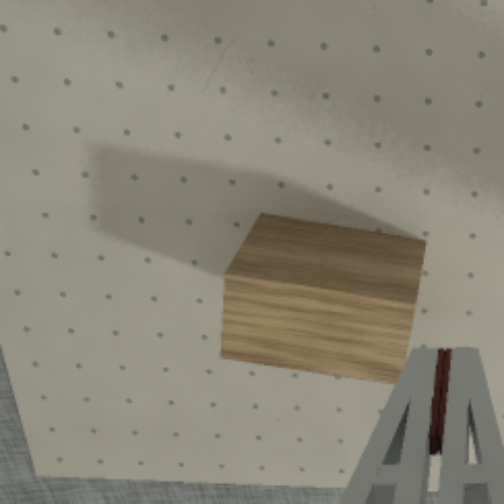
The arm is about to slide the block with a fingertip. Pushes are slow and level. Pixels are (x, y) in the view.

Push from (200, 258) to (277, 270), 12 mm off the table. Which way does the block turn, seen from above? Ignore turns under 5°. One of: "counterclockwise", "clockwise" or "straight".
straight
